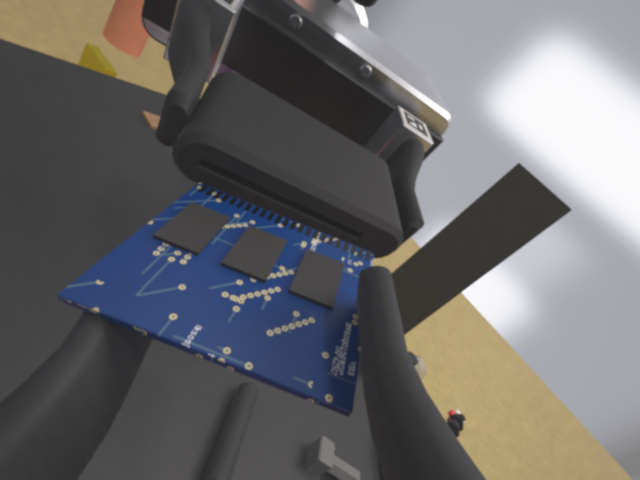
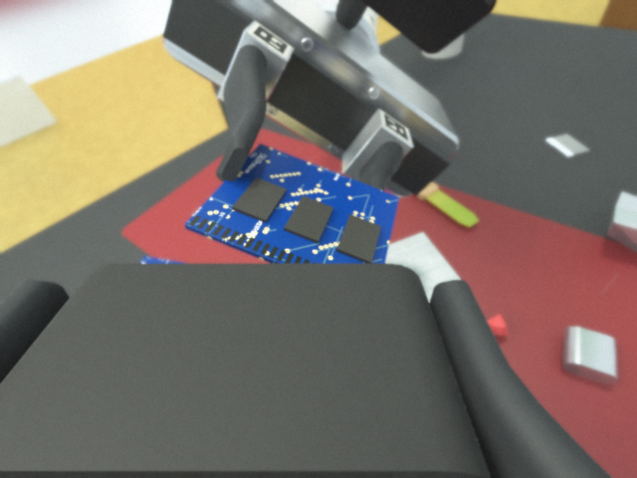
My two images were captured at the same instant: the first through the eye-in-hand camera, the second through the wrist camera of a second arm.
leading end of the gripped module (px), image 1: (286, 220)
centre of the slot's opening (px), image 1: (287, 203)
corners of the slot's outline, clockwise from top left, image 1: (201, 159), (362, 234), (357, 238), (198, 165)
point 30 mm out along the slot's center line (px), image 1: (277, 298)
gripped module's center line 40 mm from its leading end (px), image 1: (212, 344)
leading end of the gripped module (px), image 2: (278, 264)
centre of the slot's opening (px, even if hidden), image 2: (275, 285)
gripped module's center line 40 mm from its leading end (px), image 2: (326, 175)
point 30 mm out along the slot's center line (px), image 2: (286, 210)
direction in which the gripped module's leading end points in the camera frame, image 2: [-0.29, 0.65, -0.71]
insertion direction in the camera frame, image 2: [0.00, 0.60, -0.80]
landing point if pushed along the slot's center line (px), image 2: (275, 285)
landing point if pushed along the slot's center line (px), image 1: (288, 203)
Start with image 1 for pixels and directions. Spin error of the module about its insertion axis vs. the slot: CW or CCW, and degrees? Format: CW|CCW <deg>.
CCW 15
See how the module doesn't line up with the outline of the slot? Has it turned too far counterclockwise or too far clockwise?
counterclockwise
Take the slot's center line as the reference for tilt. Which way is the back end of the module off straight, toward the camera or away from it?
Toward the camera, by 12°.
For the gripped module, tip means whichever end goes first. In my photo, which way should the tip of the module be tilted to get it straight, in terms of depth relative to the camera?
Toward the camera
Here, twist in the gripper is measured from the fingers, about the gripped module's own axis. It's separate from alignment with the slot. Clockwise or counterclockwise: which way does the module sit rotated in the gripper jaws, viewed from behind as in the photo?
Clockwise
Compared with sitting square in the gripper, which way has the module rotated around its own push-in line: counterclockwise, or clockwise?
It has rotated clockwise, by 19 degrees.
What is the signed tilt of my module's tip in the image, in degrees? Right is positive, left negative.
13°
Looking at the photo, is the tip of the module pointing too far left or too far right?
It's pointing too far right.
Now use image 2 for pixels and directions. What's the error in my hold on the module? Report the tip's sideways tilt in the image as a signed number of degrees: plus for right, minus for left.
-16°
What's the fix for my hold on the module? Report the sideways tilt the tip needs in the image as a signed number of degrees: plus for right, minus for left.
16°
